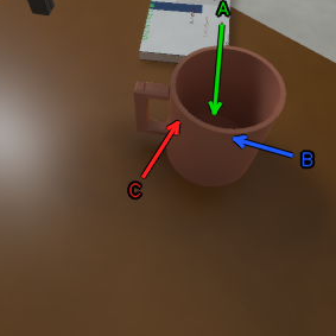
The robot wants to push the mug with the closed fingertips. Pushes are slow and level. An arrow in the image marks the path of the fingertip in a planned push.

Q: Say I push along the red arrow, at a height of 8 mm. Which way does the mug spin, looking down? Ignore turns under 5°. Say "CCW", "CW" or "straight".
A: CW
